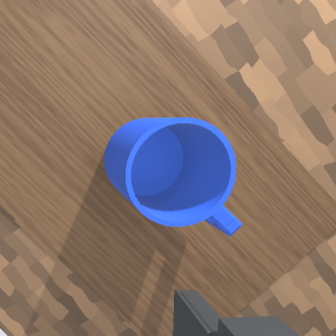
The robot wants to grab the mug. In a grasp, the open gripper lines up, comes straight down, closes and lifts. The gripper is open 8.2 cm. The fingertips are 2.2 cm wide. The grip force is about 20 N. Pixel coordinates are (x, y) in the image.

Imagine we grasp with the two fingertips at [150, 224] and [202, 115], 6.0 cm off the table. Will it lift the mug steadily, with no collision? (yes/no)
yes
